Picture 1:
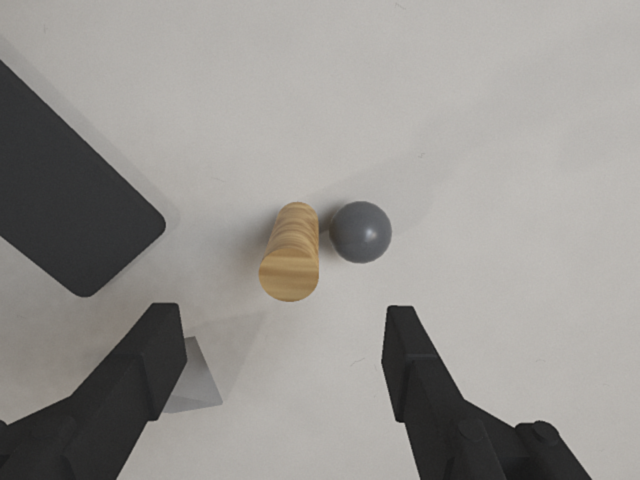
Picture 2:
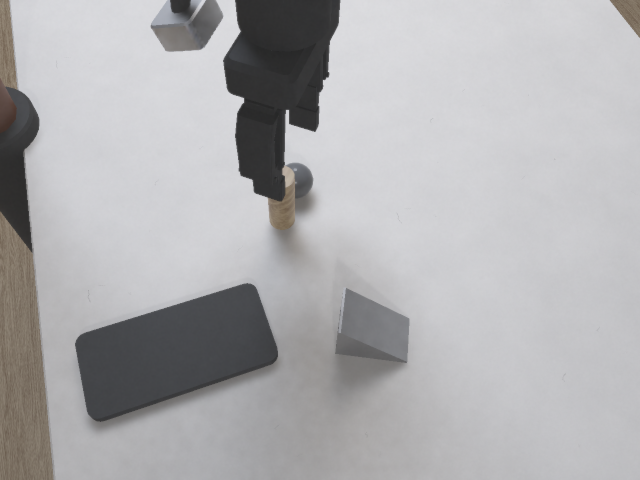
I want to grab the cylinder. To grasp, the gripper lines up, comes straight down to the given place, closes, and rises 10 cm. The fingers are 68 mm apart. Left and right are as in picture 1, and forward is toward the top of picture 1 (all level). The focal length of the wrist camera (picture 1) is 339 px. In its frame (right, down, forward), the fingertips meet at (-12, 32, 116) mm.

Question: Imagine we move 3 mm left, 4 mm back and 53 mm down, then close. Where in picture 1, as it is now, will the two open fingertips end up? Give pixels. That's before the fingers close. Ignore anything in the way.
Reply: (218, 272) and (357, 274)

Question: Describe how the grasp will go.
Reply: It's held firmly, and lifts cleanly.

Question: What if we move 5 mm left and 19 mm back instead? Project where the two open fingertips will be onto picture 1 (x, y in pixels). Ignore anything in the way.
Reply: (178, 376) and (366, 377)

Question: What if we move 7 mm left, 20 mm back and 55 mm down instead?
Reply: (214, 298) and (347, 299)

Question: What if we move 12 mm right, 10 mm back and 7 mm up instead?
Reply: (216, 370) and (419, 372)
